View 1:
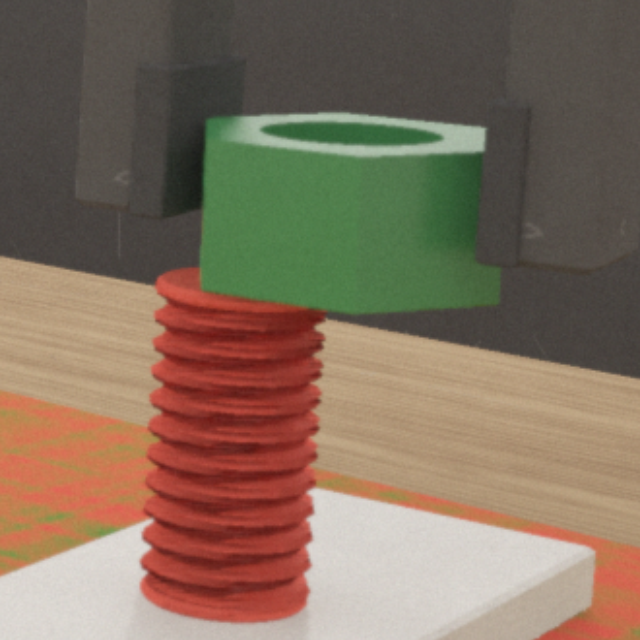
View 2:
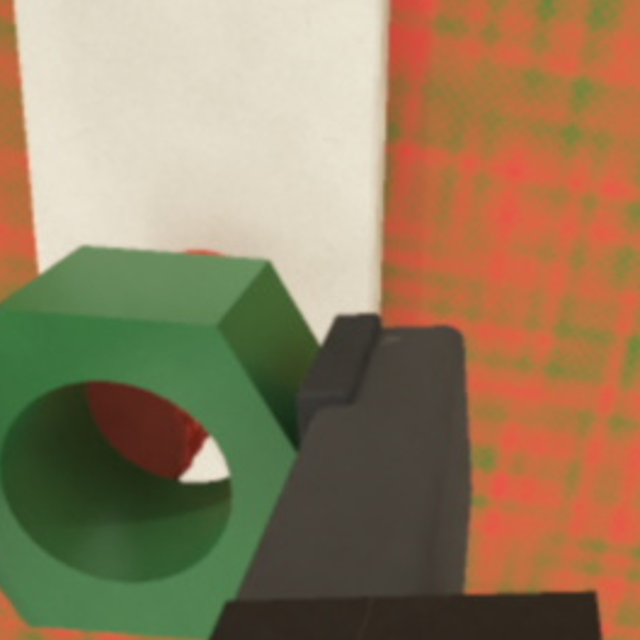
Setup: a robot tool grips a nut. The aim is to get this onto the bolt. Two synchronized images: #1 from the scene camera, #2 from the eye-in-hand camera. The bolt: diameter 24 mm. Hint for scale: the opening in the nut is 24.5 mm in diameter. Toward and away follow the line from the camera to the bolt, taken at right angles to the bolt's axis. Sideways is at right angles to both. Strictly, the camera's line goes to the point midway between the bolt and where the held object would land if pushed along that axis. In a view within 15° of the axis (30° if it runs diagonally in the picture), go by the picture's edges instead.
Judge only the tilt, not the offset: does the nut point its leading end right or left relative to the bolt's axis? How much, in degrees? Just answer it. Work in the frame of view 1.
right, 1°
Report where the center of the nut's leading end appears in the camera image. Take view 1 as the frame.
x=343, y=282
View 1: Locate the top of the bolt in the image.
x=242, y=282
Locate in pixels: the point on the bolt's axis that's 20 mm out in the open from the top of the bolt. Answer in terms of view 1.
x=250, y=136
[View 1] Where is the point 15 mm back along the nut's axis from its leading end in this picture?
x=349, y=173
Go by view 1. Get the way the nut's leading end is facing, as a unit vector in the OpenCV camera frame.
[-0.02, 0.99, 0.14]
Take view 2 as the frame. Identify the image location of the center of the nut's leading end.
x=183, y=396
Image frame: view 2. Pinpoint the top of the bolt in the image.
x=96, y=438
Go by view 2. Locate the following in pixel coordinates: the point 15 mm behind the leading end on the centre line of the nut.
x=136, y=459
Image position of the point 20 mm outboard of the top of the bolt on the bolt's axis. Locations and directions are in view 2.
x=18, y=529
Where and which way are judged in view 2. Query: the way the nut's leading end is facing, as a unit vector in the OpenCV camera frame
[0.02, -0.34, 0.94]
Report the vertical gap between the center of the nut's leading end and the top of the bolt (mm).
0.7 mm
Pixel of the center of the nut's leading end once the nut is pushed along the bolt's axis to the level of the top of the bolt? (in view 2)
x=185, y=394
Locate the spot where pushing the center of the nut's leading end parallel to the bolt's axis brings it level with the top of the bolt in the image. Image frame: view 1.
x=343, y=287
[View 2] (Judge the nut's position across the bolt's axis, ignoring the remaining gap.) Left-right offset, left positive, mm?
-5.1 mm
